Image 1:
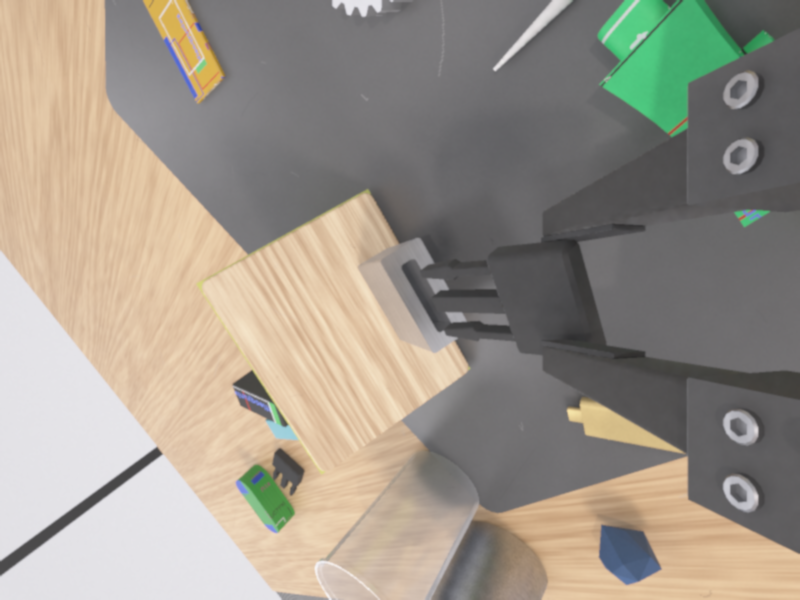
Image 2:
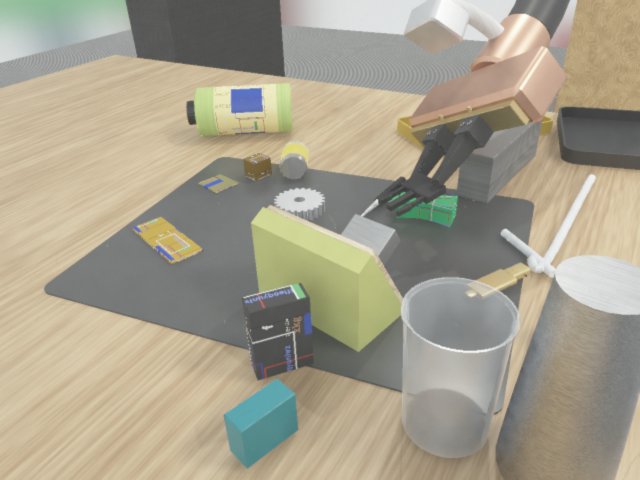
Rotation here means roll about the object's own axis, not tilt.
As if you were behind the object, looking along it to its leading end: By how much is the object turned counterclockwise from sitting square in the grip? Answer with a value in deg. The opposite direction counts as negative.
30

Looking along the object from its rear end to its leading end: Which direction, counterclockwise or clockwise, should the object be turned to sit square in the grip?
Clockwise

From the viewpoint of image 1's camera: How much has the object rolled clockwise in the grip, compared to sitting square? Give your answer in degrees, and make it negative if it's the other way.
-30
